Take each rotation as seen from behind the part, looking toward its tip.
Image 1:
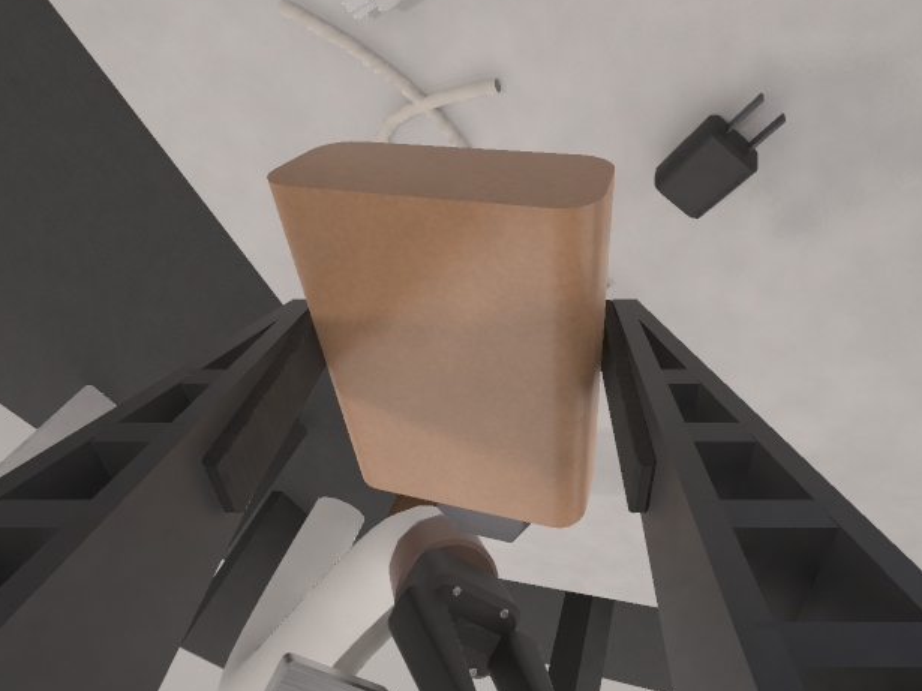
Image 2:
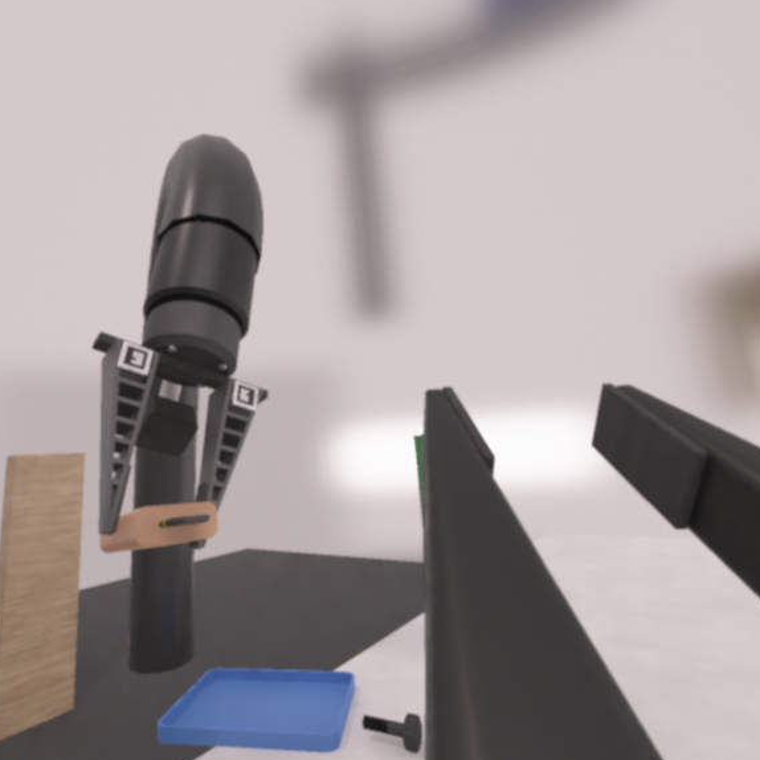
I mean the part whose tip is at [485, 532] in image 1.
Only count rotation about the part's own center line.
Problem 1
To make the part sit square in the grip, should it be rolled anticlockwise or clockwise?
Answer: anticlockwise
